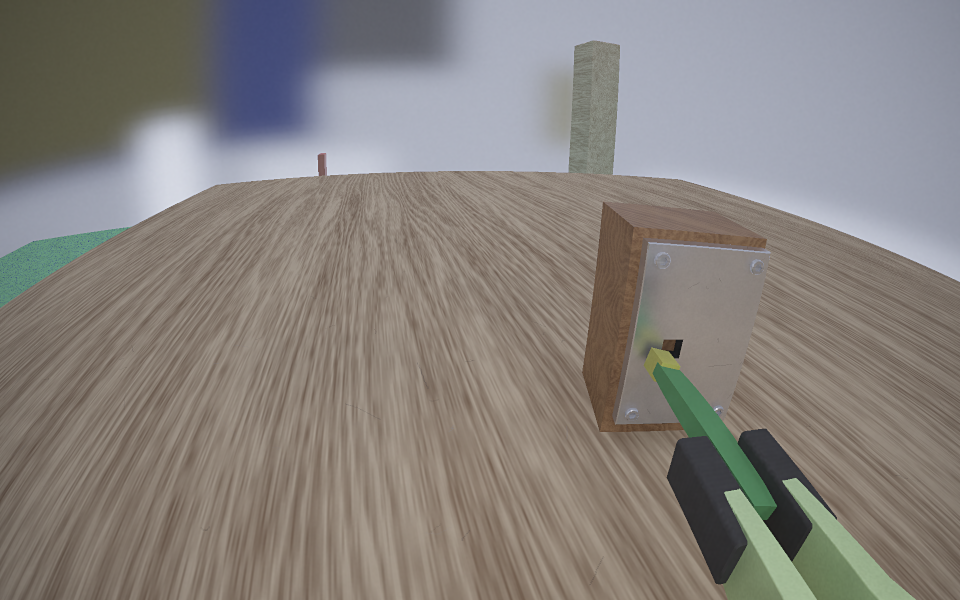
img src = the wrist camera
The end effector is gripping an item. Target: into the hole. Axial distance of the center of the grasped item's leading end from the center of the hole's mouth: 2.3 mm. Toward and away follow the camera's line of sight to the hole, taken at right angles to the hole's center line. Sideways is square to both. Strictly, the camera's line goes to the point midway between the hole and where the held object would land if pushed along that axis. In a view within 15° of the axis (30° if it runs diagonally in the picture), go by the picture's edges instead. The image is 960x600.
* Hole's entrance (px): [671, 349]
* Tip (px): [655, 358]
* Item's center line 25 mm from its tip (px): [682, 395]
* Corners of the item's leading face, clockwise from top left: [651, 346], [668, 351], [660, 368], [643, 364]
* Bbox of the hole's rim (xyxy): [659, 339, 683, 358]
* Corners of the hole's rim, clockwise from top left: [663, 339], [683, 339], [678, 358], [659, 358]
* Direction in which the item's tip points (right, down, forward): [0.00, -0.34, 0.94]
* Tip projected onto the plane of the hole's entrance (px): [653, 354]
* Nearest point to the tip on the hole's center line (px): [673, 352]

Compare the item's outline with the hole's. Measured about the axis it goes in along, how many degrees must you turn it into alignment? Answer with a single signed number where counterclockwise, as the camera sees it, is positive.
+13 degrees

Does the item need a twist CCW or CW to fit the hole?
It needs a 13° twist CCW.

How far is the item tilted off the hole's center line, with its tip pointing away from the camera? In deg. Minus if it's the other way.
0

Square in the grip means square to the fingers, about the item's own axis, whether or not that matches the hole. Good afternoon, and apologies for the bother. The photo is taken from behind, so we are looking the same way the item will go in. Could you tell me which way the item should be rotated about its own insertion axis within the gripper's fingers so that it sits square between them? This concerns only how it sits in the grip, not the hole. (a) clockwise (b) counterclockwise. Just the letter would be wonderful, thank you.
b

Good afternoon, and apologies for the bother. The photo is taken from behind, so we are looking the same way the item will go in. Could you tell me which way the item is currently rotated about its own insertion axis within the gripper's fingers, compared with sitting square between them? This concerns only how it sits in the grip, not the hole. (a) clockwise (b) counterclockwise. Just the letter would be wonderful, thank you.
a

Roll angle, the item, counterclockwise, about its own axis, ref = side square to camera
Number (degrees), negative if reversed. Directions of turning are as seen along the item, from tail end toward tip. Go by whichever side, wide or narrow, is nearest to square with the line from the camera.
34

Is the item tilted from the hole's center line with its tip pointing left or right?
Left

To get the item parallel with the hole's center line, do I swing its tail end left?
Yes
